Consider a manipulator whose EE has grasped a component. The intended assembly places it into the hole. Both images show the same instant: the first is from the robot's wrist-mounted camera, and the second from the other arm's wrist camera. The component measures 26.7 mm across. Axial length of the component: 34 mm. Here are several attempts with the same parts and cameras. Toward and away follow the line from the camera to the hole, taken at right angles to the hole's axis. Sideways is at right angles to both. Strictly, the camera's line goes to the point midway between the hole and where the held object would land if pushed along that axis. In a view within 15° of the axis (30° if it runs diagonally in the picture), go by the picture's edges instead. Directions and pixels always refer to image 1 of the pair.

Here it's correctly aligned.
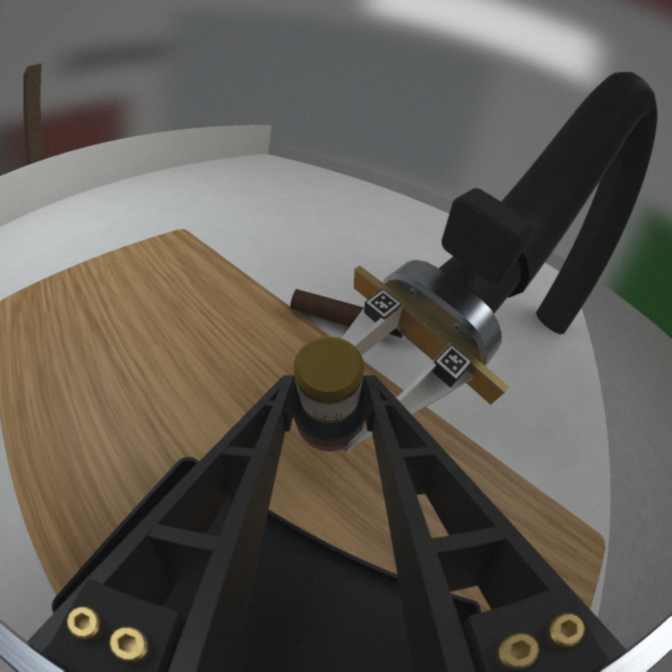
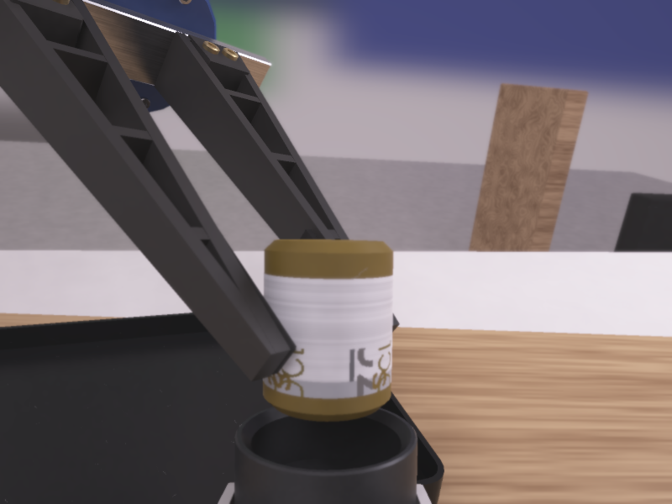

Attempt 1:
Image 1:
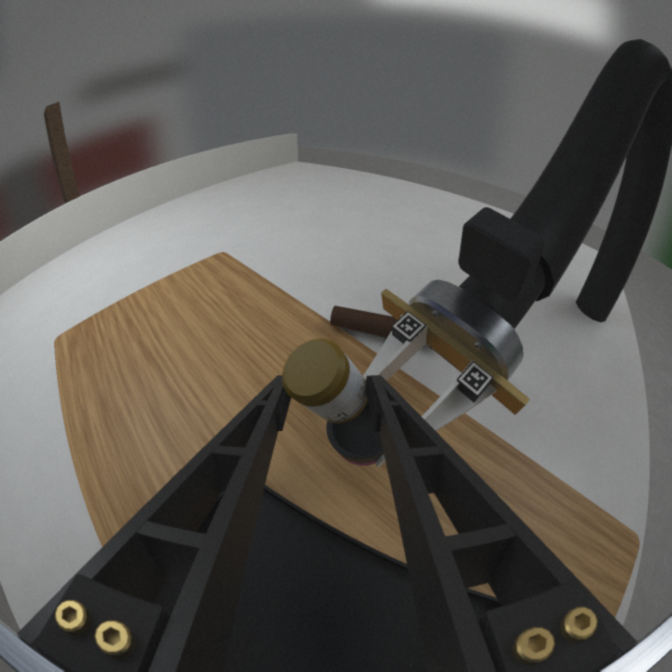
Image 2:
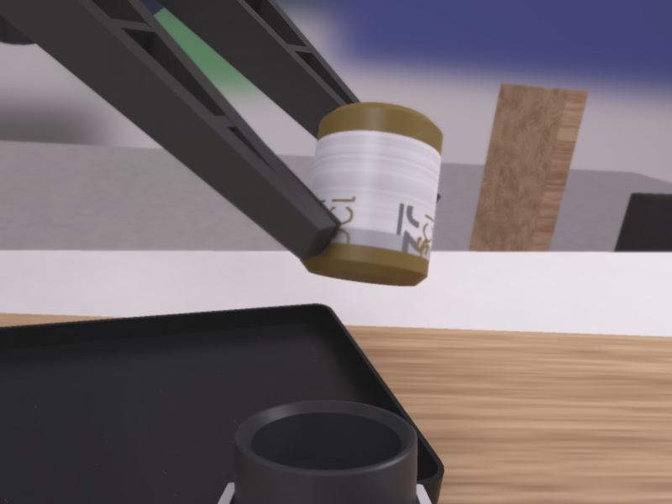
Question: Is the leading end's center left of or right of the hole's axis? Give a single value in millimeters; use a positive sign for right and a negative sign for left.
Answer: -2.4
